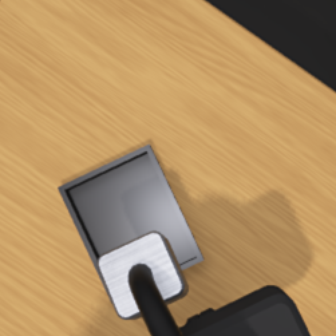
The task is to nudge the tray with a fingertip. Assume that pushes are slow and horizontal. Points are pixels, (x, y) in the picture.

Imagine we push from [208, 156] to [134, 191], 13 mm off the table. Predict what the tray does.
It slides, and turns counterclockwise by about 20° (seen from above).
